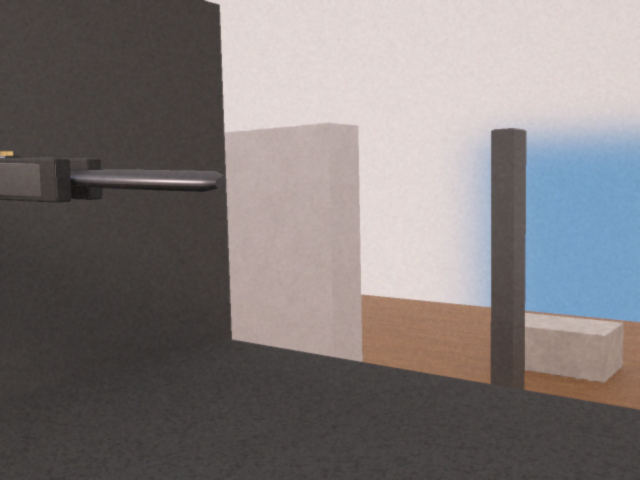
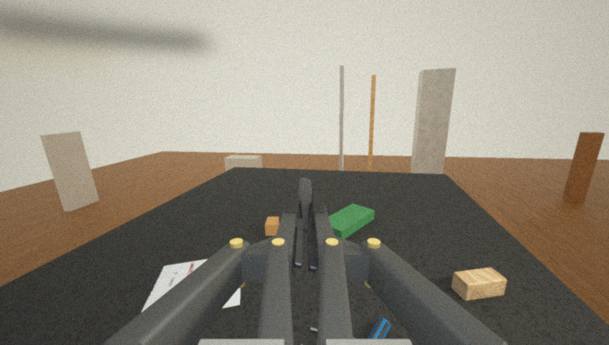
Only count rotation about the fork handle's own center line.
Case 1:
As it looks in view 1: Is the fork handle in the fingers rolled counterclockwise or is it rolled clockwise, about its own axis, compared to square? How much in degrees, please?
15.2° counterclockwise

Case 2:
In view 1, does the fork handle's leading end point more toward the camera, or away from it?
Toward
